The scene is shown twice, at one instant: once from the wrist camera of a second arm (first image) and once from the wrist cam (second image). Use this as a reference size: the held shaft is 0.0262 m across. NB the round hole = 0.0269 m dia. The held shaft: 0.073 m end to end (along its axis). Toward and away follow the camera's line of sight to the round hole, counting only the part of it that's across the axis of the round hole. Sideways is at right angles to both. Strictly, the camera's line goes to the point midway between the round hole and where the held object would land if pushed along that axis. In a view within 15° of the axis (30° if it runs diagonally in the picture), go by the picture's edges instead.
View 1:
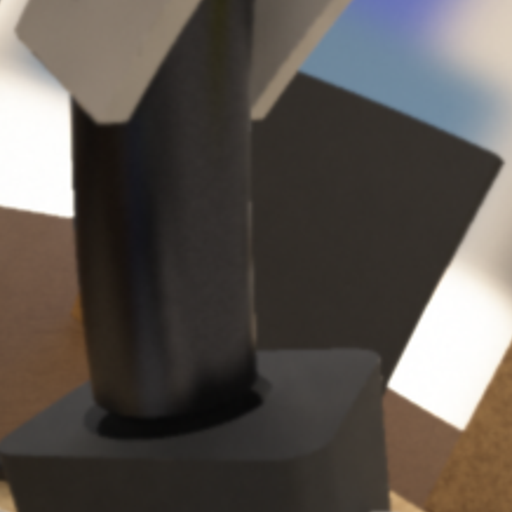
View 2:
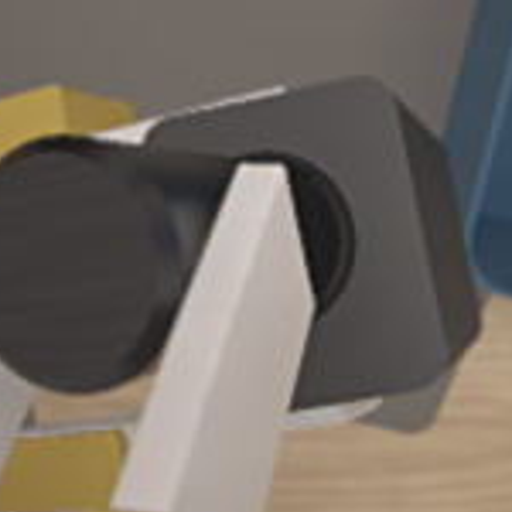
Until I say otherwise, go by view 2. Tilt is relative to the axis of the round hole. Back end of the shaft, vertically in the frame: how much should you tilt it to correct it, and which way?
4°, up

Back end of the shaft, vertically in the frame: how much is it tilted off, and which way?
4°, down
